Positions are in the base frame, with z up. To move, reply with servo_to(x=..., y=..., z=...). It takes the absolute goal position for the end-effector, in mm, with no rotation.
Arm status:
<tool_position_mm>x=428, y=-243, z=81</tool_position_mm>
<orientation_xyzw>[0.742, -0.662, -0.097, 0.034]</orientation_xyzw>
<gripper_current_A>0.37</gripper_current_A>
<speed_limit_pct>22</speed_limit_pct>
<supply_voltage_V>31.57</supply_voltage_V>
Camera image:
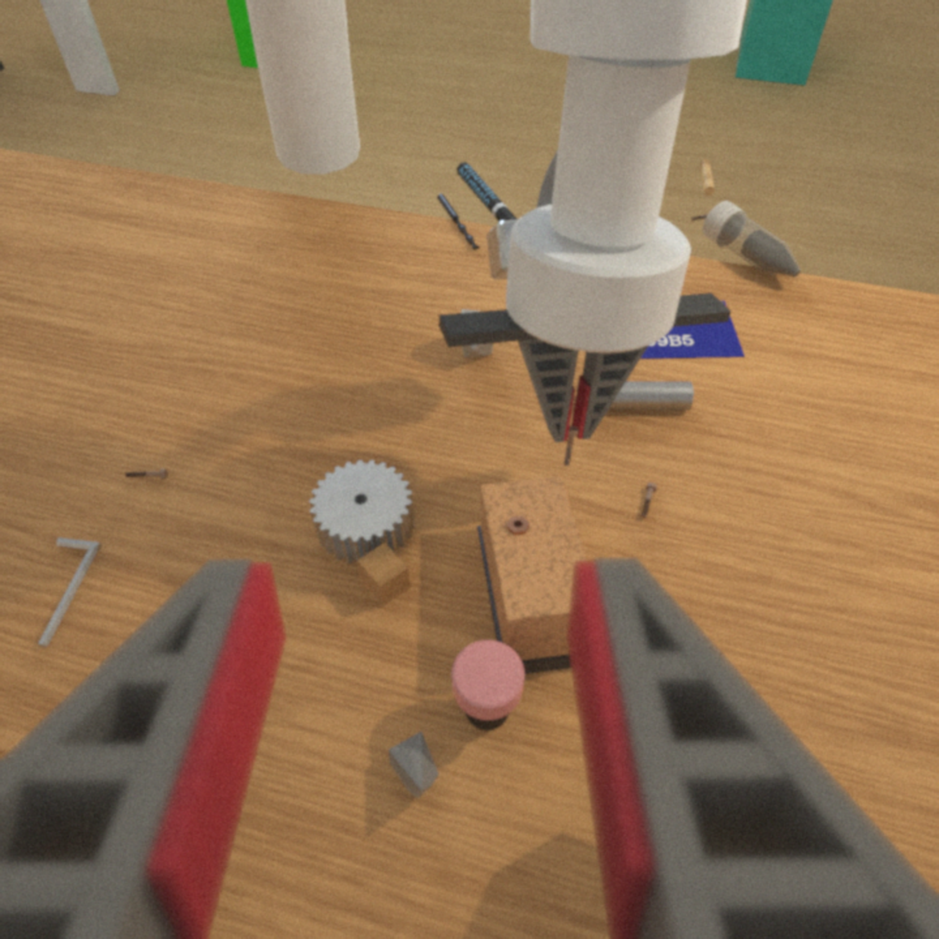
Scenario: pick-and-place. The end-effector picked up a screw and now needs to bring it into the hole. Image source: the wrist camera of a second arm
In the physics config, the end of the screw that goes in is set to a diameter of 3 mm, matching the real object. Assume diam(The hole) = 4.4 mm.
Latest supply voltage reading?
31.57 V
